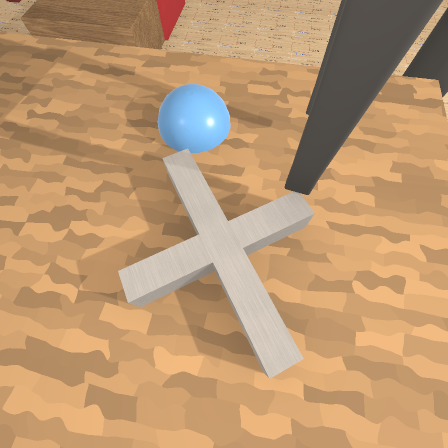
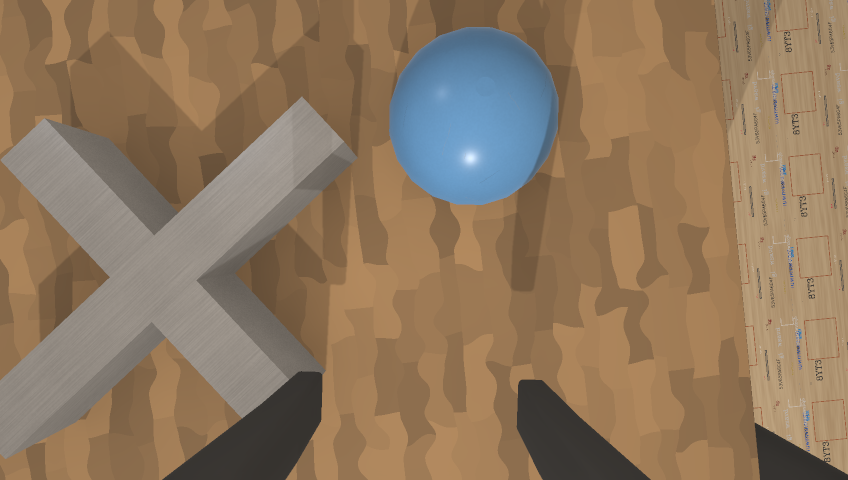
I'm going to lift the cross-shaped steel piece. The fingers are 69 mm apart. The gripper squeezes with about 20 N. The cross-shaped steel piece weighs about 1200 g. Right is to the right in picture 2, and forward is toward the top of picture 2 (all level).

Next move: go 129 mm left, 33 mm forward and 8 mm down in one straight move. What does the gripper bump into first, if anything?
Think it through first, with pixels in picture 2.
Path of the gripper's tip: [419, 402] to [77, 305]
Height above the table: 26 mm to 18 mm
After 25 mm, a finger hits the cross-shaped steel piece at [228, 403].
Answer: The cross-shaped steel piece
